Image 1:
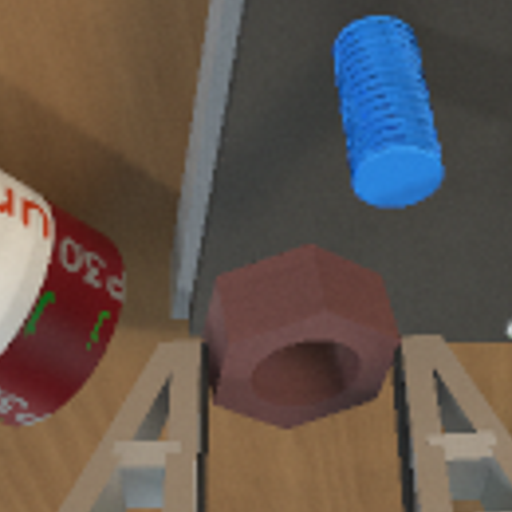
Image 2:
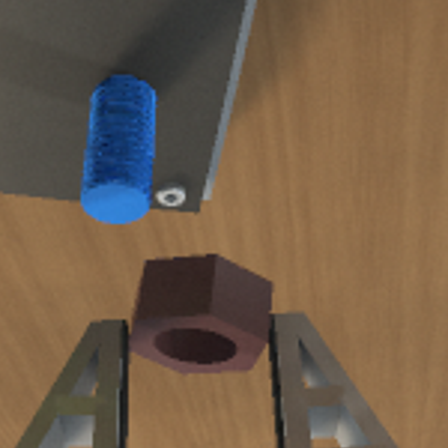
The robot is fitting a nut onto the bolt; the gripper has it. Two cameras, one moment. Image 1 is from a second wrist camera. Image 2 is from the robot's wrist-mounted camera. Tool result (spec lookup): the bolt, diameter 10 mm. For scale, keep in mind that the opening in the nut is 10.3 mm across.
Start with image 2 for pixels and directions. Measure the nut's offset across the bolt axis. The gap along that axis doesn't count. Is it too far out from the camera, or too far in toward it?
Too far in toward the camera, 2 mm.
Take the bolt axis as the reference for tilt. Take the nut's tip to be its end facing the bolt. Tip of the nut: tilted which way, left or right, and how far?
6° to the right
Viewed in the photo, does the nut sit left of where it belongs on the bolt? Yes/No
No
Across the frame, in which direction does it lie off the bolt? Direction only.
right
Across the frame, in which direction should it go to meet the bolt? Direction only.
left
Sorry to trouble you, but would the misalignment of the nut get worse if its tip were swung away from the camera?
No
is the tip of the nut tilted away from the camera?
no
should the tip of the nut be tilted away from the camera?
yes
